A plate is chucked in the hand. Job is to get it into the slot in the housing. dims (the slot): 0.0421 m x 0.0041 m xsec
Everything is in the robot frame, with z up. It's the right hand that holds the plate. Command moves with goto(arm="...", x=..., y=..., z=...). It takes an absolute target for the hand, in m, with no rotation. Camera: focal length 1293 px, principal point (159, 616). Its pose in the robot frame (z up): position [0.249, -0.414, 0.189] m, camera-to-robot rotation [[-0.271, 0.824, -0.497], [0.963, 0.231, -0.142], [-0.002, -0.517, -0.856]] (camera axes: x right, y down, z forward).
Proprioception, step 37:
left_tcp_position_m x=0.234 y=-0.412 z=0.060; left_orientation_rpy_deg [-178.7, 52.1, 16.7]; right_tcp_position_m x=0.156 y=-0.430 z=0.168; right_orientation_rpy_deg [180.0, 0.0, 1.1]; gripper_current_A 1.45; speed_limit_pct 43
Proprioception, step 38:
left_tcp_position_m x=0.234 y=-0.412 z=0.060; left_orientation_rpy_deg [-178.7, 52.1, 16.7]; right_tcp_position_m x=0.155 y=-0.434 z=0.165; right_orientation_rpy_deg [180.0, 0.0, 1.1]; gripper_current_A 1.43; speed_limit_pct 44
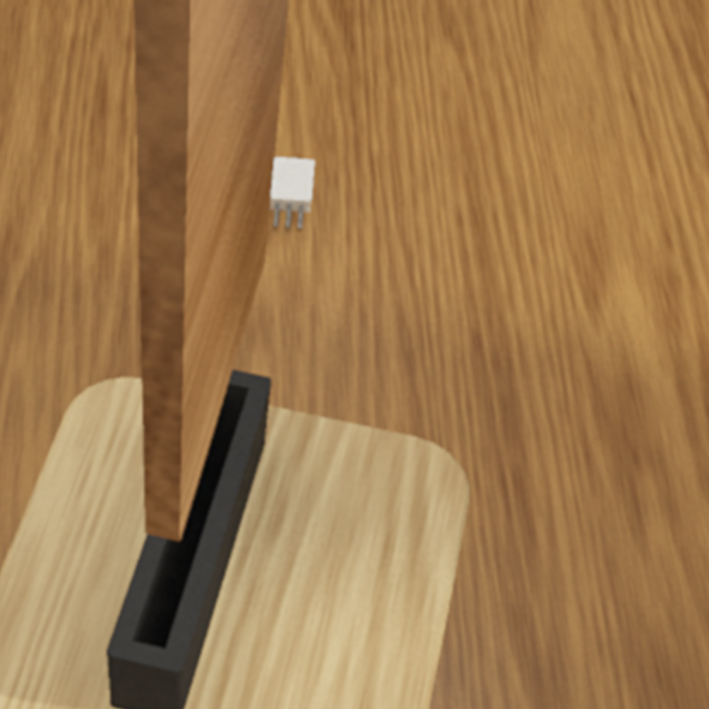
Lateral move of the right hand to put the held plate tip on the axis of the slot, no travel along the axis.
goto(arm="right", x=0.154, y=-0.435, z=0.165)

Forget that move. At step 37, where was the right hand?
x=0.156 y=-0.430 z=0.168

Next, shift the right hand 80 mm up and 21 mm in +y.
goto(arm="right", x=0.155, y=-0.413, z=0.245)
